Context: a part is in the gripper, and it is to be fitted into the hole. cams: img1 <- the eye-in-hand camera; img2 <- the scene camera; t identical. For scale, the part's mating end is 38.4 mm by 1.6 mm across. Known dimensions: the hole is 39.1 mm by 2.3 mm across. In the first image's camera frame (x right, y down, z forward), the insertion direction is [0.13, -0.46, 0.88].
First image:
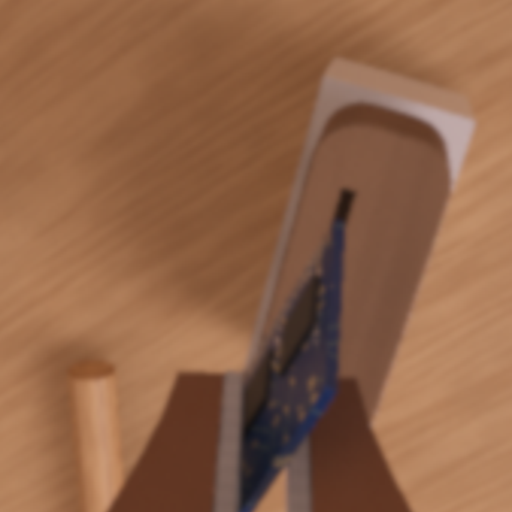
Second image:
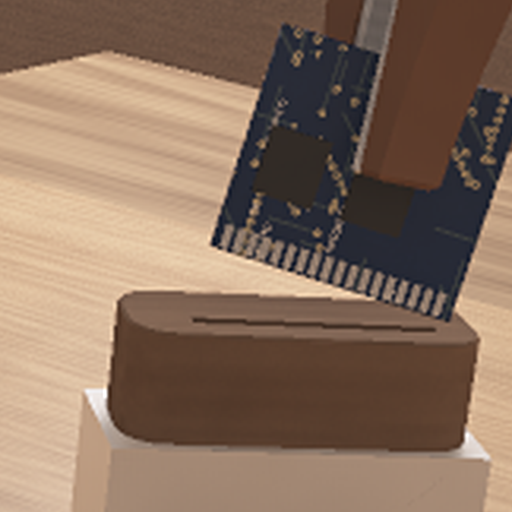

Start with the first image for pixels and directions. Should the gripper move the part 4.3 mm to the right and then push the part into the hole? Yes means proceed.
No. Swing the part's back end 6° to the left and 13° toward the viewer, pivoting on its leading end. Twist it 12° anticlockwise, as seen from its back end. Then make that move, and guide it straight in.
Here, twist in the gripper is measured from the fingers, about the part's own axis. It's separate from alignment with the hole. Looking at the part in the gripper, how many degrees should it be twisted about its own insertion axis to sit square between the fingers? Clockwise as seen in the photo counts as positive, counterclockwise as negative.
-23°
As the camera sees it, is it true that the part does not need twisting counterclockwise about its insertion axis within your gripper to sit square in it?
No
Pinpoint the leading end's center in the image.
(281, 319)
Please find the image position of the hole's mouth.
(314, 306)
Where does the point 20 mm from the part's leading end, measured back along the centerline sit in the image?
(269, 410)
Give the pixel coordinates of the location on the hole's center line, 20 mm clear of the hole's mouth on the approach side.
(300, 361)
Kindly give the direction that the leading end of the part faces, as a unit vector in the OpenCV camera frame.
[0.08, -0.66, 0.74]
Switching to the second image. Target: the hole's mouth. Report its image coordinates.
(315, 325)
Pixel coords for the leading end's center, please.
(329, 284)
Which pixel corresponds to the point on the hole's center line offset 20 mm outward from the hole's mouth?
(332, 201)
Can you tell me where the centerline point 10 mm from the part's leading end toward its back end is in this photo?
(350, 221)
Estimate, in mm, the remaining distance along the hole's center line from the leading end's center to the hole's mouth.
8.1 mm
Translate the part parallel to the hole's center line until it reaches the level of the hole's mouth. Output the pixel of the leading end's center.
(322, 334)
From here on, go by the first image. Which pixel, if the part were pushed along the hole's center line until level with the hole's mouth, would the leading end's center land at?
(287, 299)
